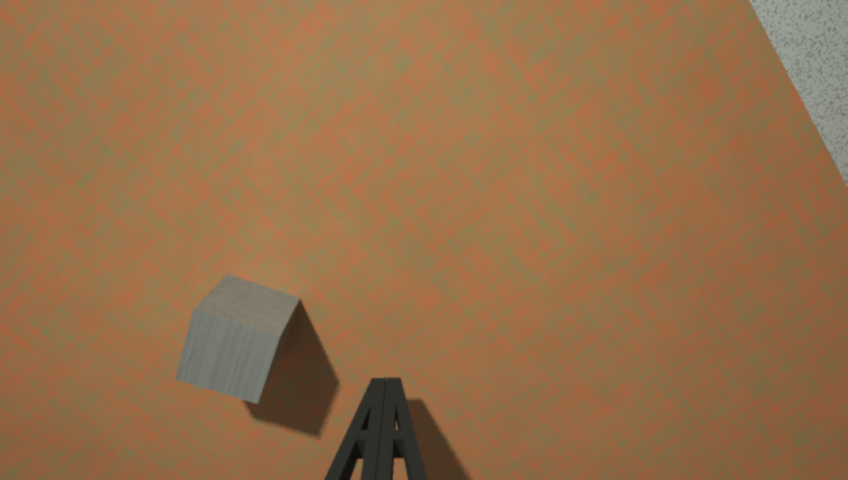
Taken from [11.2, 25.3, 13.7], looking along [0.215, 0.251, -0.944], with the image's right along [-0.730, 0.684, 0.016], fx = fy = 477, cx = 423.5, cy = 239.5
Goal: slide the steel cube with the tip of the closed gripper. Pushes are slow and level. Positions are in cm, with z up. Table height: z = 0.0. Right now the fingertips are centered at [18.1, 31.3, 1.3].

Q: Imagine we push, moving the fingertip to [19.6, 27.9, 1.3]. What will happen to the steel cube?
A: It slides along with almost no turn.

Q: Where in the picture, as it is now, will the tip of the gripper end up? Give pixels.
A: [269, 346]

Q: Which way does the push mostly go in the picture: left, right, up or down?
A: left

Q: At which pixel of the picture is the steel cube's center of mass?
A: [241, 336]

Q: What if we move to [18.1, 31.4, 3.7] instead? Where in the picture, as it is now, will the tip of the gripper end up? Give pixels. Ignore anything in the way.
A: [384, 445]
